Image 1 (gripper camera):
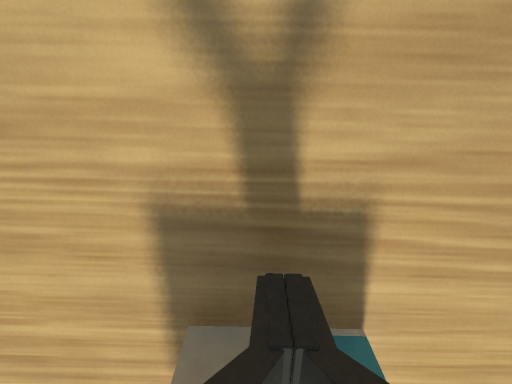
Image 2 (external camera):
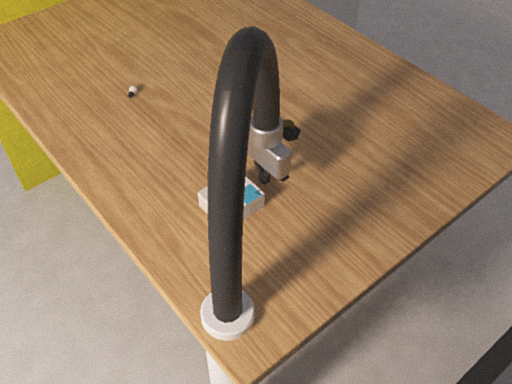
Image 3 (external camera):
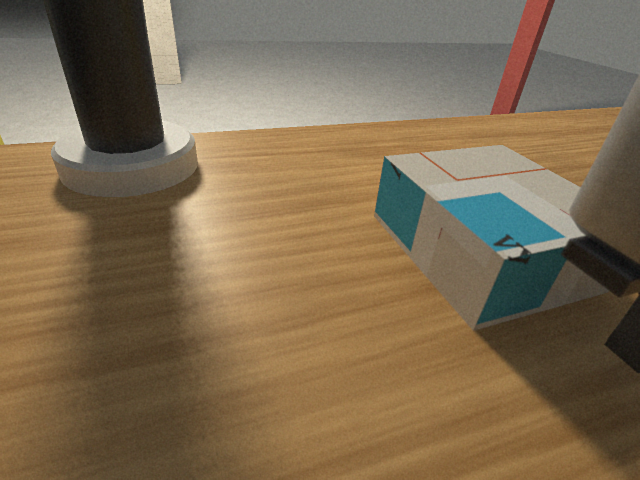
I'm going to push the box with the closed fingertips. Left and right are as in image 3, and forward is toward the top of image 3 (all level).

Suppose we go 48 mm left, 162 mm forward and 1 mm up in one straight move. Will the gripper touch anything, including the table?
Yes.
